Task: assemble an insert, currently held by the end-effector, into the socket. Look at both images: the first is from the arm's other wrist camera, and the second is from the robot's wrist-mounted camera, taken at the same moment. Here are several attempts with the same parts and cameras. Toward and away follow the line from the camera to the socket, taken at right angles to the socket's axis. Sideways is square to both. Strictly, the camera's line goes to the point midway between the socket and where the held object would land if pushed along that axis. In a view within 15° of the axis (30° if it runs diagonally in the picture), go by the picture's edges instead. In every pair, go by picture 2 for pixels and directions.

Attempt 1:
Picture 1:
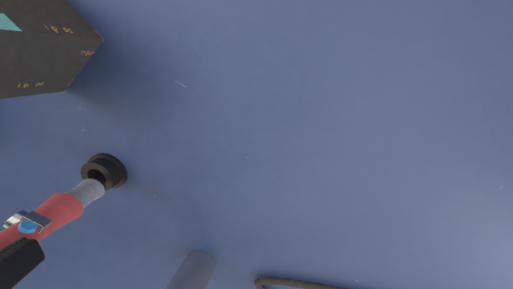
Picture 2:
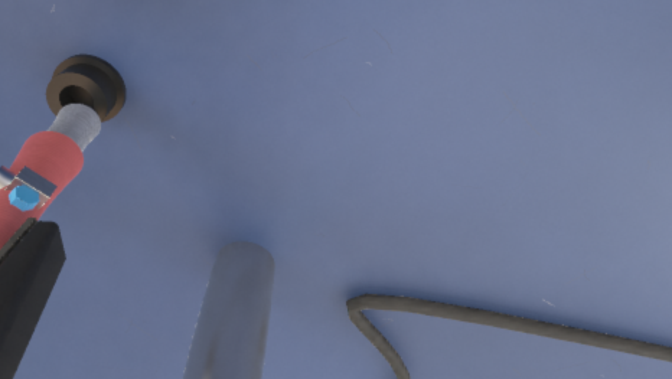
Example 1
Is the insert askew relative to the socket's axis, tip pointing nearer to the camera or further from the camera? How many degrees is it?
5.2° further
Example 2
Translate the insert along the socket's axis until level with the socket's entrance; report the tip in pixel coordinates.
(91, 108)
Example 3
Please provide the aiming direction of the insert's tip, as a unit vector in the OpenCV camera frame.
[-0.05, -0.42, 0.91]

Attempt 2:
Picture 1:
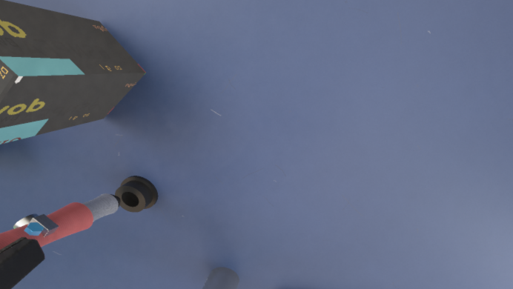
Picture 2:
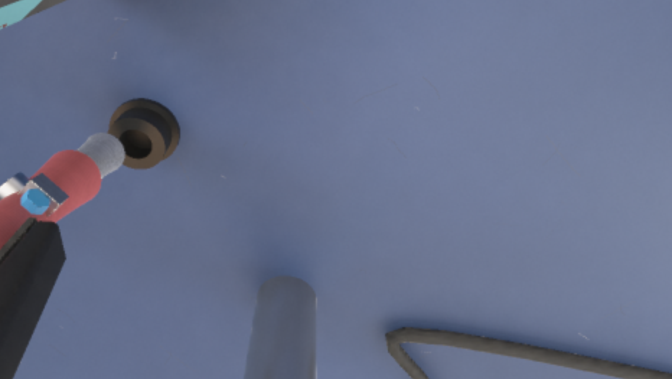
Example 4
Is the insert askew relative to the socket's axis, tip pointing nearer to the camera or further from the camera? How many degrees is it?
8.7° further
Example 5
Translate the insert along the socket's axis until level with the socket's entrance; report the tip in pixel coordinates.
(118, 139)
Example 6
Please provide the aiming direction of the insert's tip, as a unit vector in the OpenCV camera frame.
[0.05, -0.23, 0.97]

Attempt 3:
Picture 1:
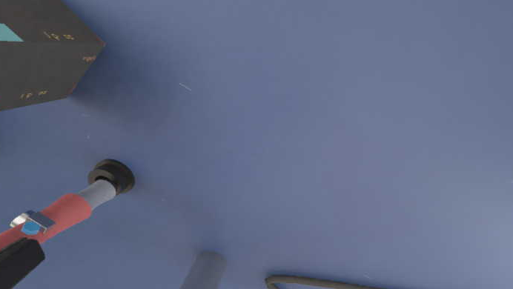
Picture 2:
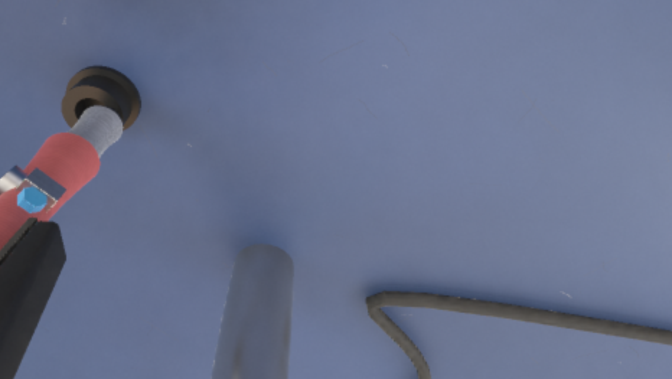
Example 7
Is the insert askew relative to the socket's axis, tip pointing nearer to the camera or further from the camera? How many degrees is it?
1.9° further
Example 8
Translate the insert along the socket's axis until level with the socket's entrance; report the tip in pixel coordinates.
(112, 114)
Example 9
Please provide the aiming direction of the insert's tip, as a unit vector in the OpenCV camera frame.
[0.06, -0.41, 0.91]

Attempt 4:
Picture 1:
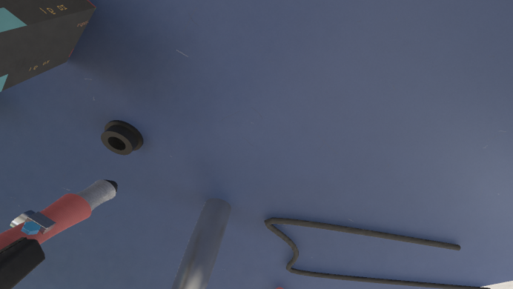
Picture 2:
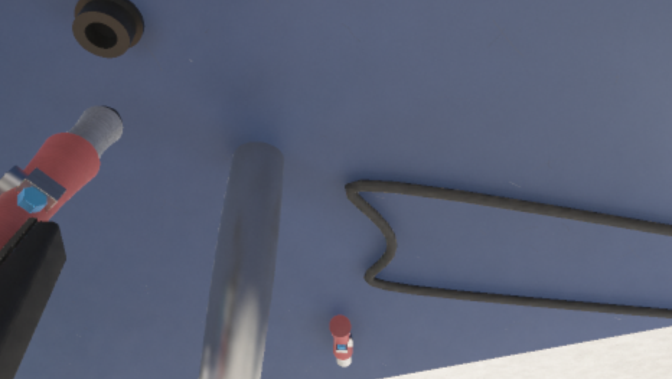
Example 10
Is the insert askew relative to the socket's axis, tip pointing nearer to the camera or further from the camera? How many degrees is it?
15.4° further
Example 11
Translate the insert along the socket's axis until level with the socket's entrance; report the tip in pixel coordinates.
(138, 57)
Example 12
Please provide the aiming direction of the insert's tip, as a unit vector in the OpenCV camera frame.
[0.06, -0.41, 0.91]

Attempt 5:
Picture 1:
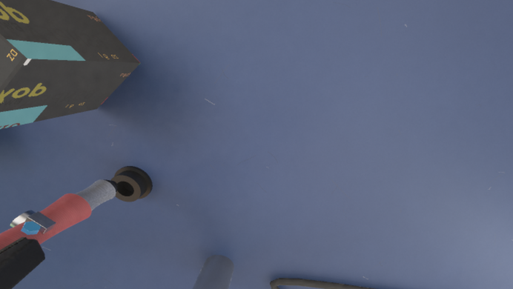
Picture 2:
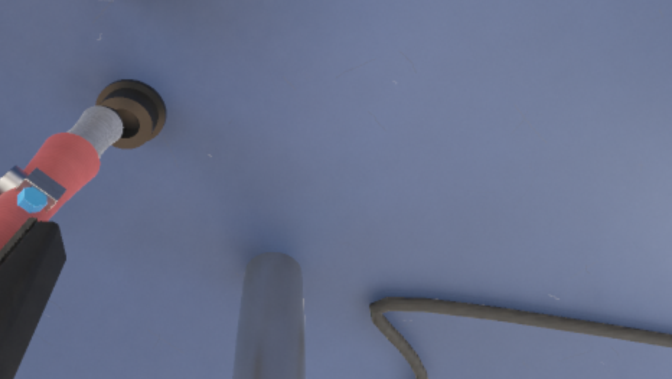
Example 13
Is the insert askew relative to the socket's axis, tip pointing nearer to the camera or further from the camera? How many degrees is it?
2.4° nearer
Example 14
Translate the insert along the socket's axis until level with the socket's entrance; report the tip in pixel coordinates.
(119, 104)
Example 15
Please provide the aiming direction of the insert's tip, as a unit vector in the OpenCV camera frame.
[0.06, -0.41, 0.91]
